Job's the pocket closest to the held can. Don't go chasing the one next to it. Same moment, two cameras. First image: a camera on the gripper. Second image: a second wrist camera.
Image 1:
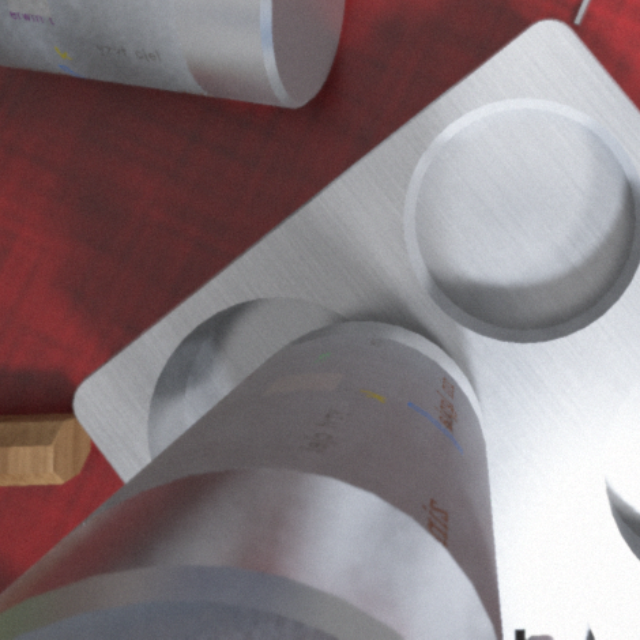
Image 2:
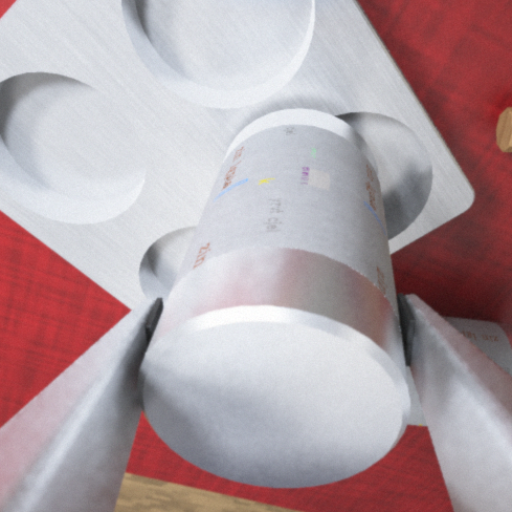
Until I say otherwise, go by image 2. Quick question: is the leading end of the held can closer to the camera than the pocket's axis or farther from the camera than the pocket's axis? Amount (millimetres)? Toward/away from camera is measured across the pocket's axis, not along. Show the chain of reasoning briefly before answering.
Image 2: leading end at (299, 184), pocket at (354, 187)
Image 1: leading end at (358, 447), pocket at (274, 424)
Let g be the gap along the axis, d the offset away from image 2's camera, and s the offset to the right in image 2
s ≈ -22.8 mm
In image 2 it looks -6.6 mm out along the axis: 0.5 g + 0.86 d + 0.08 s = -6.6
In image 1 it looks -11.4 mm out along the axis: 0.43 g - 0.46 d + 0.78 s = -11.4
Solving: g = 5.5 mm, d = -8.7 mm
Answer: closer, 8.7 mm
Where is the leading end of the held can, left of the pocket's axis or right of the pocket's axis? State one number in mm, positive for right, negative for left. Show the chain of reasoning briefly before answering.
Leading end at (299, 184), pocket at (354, 187)
Gap along the axis ≈ 5.6 mm
Pushed straight in, it lands at (299, 177)
Its miss has a component of 53.2 px left
Scale that way ≈ 2.34 px/mm
Offset = 53.2 / 2.34 = 22.7 mm
Answer: -22.7
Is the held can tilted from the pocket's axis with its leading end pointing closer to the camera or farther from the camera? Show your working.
Leading end at (299, 184)
50 mm back along its center line: (291, 252)
If it were straight, that would be at (304, 255)
The difference has a component of 4.7 px closer to the camera
At about 2.36 px/mm, that's 4.7 / 2.36 = 2.0 mm
Its tail end leans asin(2.0 / 50) = 2° that way, so its leading end points farther from the camera
Answer: farther
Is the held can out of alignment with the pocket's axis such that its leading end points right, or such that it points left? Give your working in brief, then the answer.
Leading end at (299, 184)
50 mm back along its center line: (291, 252)
If it were straight, that would be at (304, 255)
The difference has a component of 11.8 px left
At about 2.91 px/mm, that's 11.8 / 2.91 = 4.1 mm
Its tail end leans asin(4.1 / 50) = 5° that way, so its leading end points right
Answer: right
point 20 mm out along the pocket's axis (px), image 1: (243, 451)
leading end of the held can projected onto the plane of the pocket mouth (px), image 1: (363, 439)
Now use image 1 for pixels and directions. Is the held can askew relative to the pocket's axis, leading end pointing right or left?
left
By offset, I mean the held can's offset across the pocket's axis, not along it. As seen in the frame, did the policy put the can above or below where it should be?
Below
